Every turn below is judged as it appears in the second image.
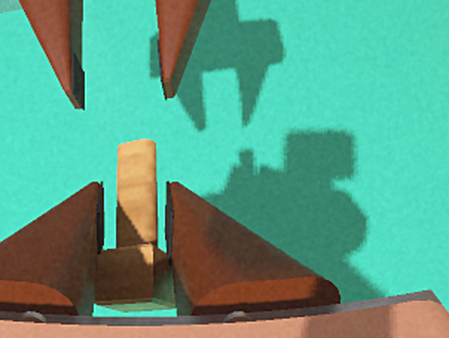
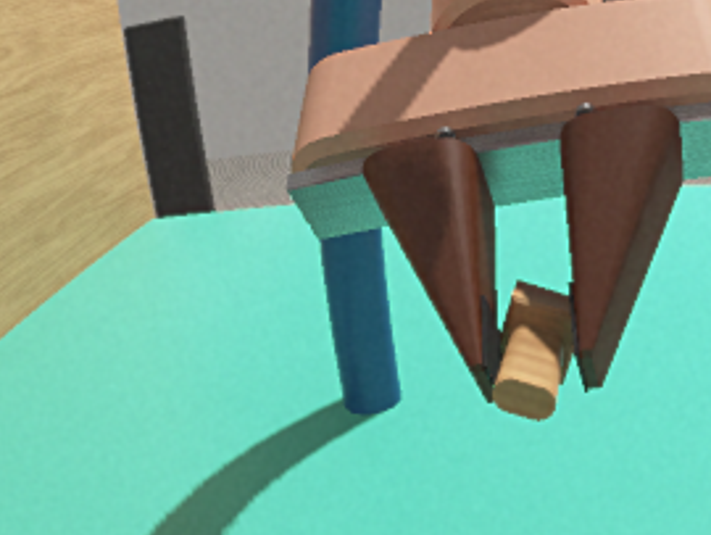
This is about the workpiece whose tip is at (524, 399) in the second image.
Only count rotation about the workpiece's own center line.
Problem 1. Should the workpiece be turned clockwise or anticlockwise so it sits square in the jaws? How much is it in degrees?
26° anticlockwise
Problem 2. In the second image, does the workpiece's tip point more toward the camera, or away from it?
Toward
